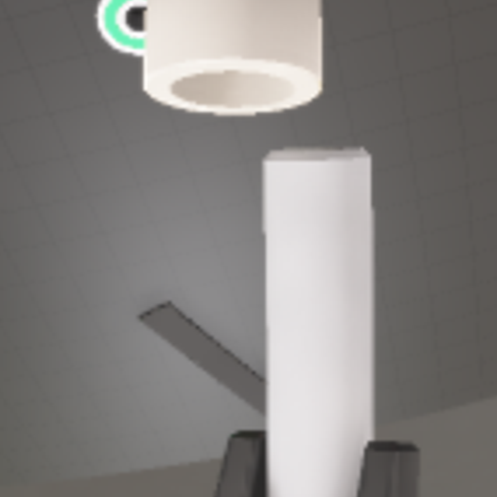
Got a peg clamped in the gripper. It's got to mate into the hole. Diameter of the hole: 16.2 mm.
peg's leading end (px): (316, 149)
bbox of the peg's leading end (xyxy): [271, 147, 361, 151]
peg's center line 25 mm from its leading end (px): (320, 319)
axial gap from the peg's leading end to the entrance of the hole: 3.5 mm
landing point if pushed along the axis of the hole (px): (316, 125)
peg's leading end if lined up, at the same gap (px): (232, 117)
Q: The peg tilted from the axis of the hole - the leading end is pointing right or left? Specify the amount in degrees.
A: 1.7° left
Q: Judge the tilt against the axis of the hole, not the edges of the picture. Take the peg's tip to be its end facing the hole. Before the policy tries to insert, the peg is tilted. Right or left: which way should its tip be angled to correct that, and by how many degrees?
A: Right, 1.7 degrees
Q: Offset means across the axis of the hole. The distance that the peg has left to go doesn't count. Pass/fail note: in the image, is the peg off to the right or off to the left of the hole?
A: Off to the right
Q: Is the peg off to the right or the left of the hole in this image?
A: The right
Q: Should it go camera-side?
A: Yes.
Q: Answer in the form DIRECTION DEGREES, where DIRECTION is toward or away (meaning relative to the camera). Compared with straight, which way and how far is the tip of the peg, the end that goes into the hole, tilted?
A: toward 15.1
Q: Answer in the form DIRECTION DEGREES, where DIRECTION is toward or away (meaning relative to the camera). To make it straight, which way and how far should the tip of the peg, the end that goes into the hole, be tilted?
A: away 15.1
